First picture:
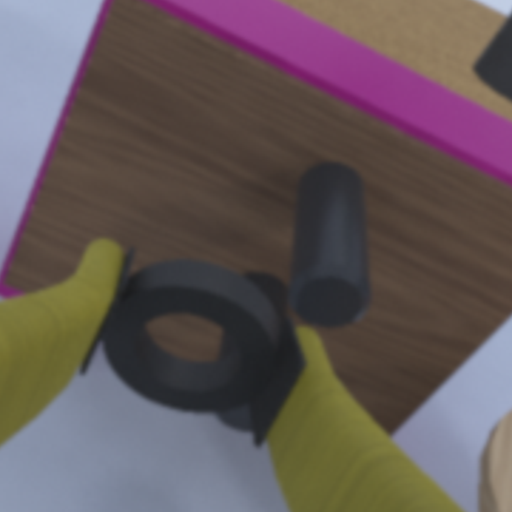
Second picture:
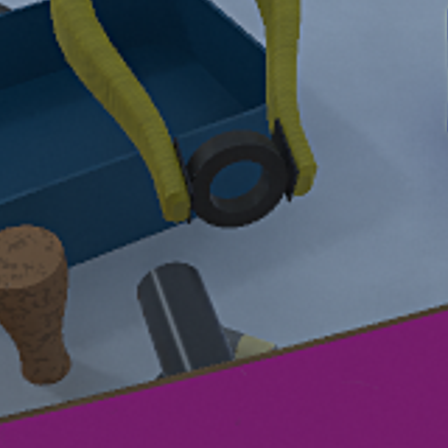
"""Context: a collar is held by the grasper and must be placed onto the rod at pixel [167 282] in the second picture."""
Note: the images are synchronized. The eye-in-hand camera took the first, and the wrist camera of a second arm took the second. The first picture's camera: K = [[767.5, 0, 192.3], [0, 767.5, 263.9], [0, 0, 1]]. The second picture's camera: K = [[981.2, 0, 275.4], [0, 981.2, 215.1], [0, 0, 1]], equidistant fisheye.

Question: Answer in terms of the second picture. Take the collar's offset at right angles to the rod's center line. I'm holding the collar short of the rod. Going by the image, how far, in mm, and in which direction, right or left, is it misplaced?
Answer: 30.0 mm, right
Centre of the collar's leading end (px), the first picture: (194, 325)
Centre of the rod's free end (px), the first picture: (329, 302)
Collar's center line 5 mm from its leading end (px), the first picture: (190, 344)
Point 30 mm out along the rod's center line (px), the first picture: (328, 400)
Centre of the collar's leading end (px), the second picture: (239, 187)
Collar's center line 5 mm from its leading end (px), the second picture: (235, 177)
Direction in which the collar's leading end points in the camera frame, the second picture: [0.31, 0.59, -0.74]
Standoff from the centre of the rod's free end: 29.4 mm
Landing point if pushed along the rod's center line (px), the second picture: (270, 250)
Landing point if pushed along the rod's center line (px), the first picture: (214, 236)
